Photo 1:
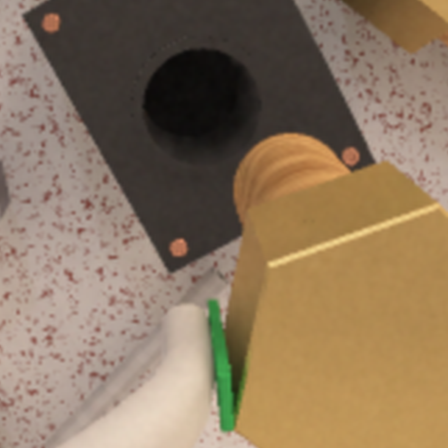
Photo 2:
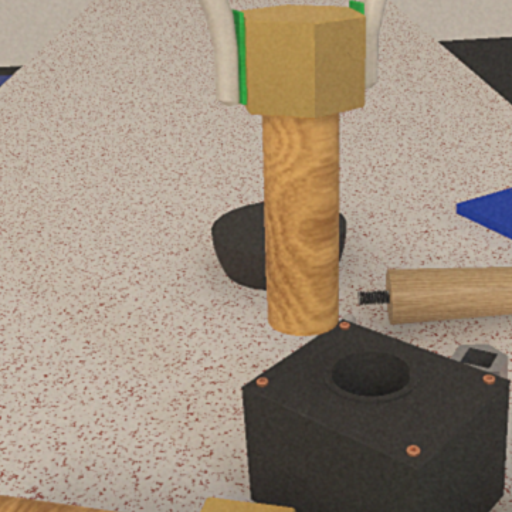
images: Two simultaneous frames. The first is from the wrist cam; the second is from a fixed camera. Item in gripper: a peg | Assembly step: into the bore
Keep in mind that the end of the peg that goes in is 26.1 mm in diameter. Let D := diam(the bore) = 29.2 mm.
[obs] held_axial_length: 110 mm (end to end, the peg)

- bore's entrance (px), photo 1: (202, 107)
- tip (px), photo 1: (289, 189)
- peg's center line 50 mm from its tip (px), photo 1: (323, 246)
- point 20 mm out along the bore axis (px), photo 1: (209, 117)
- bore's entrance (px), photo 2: (371, 372)
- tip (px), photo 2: (303, 318)
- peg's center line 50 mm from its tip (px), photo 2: (301, 189)
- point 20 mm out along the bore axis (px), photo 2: (370, 324)
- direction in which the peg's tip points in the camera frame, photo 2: [0.01, 0.94, 0.35]
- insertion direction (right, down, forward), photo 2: [0.04, 0.93, 0.37]
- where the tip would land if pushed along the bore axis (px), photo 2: (305, 362)
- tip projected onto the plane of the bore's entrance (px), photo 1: (277, 174)
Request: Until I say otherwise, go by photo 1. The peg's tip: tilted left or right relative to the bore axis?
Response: right
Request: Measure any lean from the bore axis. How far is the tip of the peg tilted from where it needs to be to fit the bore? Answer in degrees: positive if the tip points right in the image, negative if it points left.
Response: +2°
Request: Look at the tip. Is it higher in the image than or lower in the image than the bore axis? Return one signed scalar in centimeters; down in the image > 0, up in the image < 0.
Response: 1.67
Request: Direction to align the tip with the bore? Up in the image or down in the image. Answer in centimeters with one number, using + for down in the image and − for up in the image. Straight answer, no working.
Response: -1.67
